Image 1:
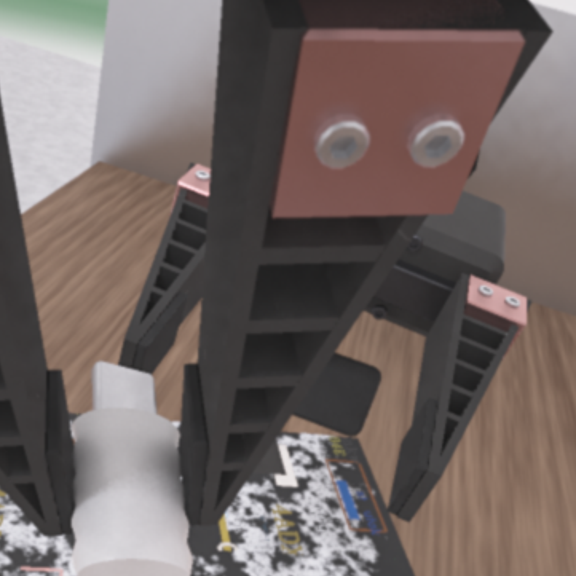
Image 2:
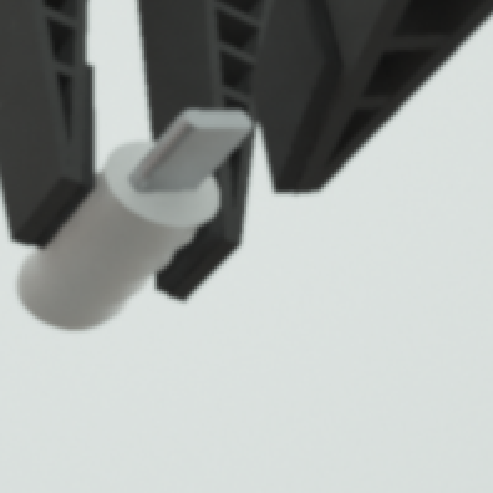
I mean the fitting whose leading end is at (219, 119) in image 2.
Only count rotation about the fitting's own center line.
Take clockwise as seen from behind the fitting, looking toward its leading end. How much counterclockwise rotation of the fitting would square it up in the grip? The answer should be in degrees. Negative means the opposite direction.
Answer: 26.6

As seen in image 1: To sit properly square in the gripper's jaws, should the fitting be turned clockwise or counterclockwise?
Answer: Counterclockwise
